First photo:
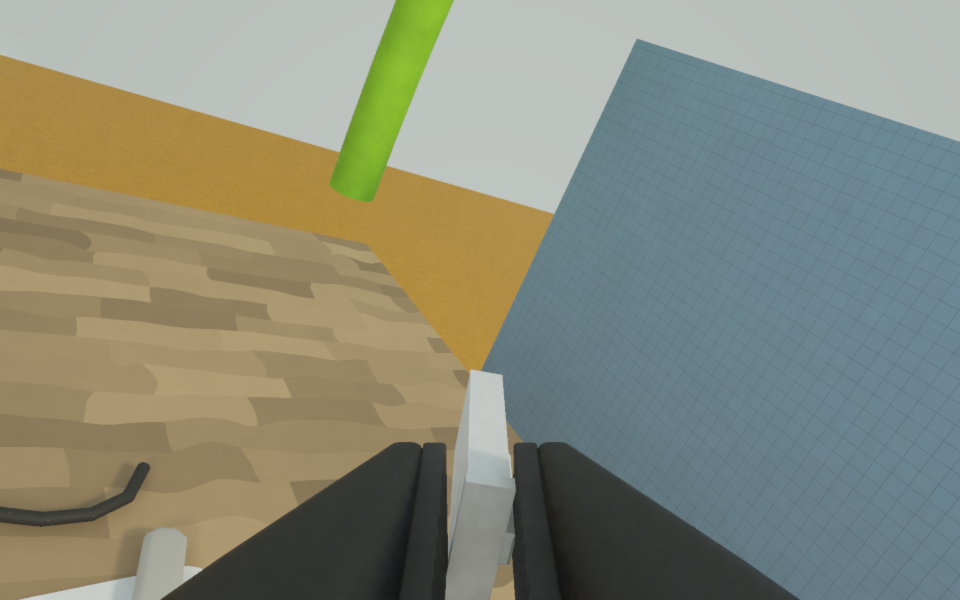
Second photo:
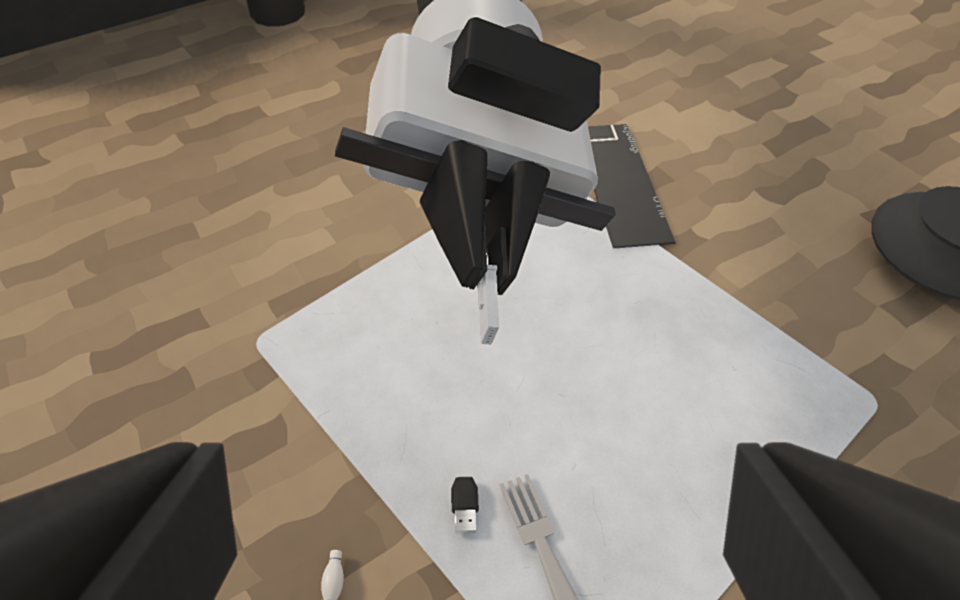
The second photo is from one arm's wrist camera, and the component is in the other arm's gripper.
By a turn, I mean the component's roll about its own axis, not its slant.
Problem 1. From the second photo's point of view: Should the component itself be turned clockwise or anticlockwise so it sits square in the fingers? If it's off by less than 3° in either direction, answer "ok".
Clockwise
